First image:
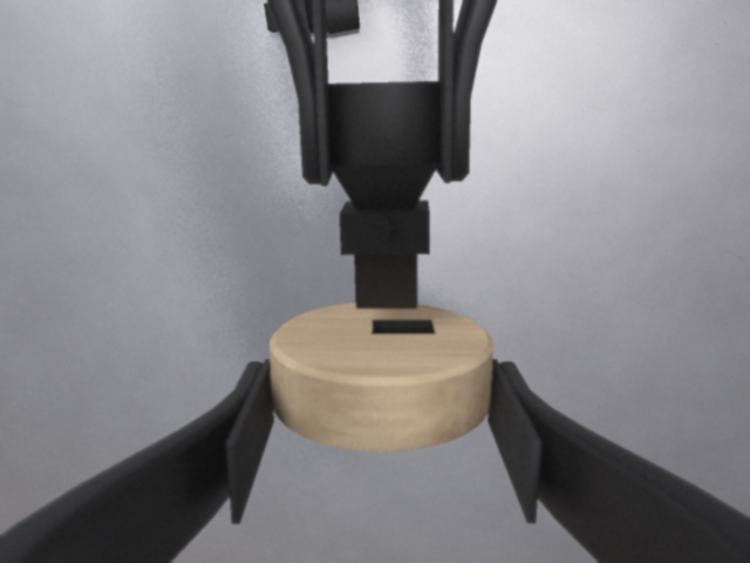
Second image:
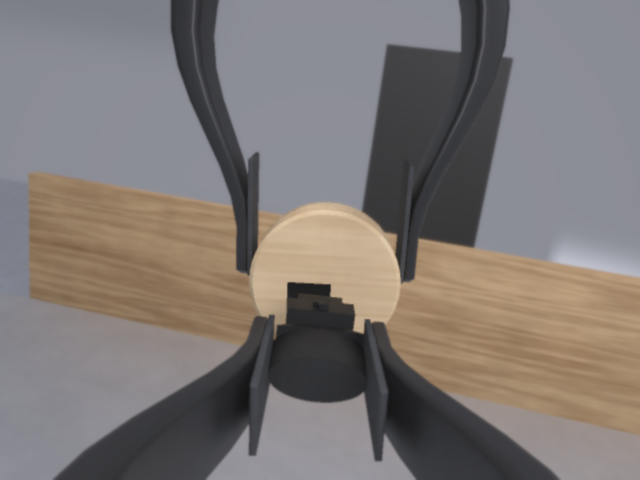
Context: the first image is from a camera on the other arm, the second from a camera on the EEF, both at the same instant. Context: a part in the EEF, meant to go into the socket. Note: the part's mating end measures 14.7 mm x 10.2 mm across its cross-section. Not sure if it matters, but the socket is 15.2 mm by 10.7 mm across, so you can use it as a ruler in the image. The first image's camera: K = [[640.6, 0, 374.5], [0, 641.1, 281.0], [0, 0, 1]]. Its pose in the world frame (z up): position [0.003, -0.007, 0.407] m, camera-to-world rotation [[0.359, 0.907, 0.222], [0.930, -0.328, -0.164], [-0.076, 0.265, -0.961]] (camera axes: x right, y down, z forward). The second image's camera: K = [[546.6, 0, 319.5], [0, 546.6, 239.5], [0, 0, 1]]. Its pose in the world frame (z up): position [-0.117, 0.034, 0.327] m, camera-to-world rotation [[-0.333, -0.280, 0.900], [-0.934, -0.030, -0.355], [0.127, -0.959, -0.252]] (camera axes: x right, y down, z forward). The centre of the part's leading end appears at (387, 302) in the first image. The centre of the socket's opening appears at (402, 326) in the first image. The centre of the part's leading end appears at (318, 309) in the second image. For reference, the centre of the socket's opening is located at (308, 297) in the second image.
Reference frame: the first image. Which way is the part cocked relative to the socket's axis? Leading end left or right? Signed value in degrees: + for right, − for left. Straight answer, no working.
1
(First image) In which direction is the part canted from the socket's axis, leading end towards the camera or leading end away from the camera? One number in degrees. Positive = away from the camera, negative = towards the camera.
2
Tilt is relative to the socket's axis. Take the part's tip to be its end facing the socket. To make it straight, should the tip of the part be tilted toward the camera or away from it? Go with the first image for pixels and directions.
The tip should be tilted 2° toward the camera.
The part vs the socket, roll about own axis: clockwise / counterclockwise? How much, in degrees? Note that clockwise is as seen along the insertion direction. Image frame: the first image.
3 deg clockwise
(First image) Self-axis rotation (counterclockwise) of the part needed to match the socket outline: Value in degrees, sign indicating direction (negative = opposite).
3
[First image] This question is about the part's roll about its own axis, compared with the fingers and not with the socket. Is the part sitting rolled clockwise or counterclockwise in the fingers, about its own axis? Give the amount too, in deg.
3 deg clockwise
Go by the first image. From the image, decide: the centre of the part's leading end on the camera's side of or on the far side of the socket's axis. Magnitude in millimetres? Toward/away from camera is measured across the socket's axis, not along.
1.7 mm to the far side
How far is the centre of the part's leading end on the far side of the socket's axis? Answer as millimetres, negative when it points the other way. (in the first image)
1.7
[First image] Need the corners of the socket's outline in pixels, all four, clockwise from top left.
(371, 319), (431, 319), (435, 334), (371, 334)
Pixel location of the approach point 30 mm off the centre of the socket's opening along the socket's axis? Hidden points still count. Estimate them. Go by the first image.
(404, 204)
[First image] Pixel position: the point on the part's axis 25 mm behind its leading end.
(385, 200)
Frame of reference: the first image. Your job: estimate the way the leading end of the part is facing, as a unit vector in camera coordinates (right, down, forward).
[0.02, 0.95, 0.30]
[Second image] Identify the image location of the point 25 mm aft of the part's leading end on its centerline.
(318, 338)
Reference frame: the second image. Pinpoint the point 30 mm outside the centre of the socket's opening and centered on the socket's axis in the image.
(303, 333)
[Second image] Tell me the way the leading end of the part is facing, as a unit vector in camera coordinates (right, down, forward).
[0.00, -0.22, 0.98]
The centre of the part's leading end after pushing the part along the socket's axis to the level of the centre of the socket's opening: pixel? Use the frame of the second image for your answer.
(319, 303)
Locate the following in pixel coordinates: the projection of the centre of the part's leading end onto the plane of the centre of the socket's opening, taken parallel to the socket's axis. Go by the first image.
(387, 324)
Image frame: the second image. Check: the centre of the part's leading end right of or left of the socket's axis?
right
